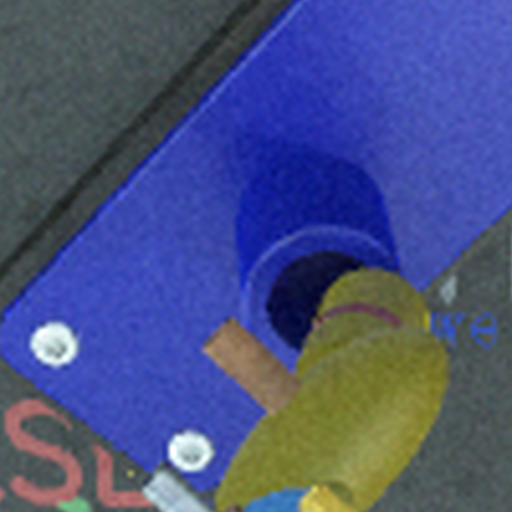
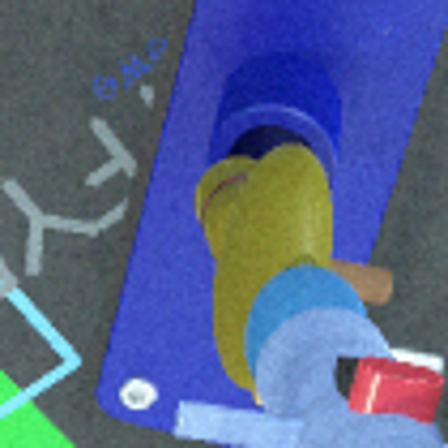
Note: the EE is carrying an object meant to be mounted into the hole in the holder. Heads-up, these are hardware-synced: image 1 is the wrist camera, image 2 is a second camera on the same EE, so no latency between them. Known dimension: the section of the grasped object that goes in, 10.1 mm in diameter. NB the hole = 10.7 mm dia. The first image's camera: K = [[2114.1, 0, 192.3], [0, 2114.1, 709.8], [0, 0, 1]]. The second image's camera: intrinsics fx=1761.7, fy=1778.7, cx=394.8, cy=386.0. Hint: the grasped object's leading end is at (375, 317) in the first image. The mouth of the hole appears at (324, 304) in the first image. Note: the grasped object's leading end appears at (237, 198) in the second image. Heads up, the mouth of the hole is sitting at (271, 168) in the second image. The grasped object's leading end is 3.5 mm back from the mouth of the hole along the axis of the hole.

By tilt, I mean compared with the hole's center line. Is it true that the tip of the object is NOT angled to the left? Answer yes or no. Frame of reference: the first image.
yes
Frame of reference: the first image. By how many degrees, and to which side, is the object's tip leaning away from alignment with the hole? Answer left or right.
15 degrees, right
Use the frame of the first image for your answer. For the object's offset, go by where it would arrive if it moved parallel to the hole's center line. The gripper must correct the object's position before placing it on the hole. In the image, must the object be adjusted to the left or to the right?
To the left
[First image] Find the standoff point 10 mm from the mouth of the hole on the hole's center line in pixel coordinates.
(333, 355)
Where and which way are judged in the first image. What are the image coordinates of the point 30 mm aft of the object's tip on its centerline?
(311, 487)
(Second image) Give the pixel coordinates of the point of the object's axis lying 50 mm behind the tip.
(320, 366)
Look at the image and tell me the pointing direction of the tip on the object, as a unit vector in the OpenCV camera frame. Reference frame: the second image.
[-0.23, -0.39, 0.89]
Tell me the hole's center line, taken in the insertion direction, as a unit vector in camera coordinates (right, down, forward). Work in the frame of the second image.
[0.00, -0.52, 0.86]
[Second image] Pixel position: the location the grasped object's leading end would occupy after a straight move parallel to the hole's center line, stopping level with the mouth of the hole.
(239, 185)
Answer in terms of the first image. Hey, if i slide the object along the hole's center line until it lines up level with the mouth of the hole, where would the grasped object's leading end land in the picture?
(372, 300)
